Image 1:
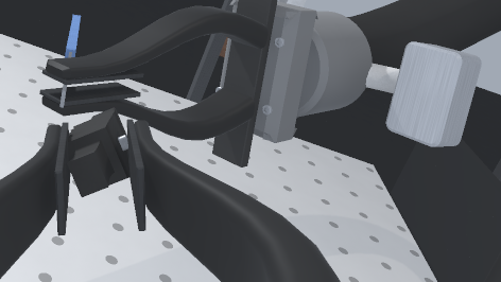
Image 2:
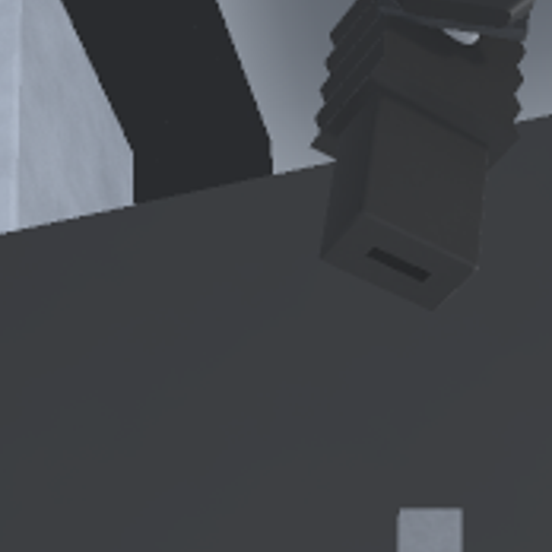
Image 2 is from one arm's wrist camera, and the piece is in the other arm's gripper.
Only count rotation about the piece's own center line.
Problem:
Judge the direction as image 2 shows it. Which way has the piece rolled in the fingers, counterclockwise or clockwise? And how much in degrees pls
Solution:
21° clockwise
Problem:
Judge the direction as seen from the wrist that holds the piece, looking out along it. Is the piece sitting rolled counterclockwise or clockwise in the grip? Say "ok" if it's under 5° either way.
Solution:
counterclockwise
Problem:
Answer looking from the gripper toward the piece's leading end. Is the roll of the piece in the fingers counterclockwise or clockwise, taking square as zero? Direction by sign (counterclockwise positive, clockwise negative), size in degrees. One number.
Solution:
21
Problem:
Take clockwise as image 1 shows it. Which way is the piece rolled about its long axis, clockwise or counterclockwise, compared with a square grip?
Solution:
counterclockwise
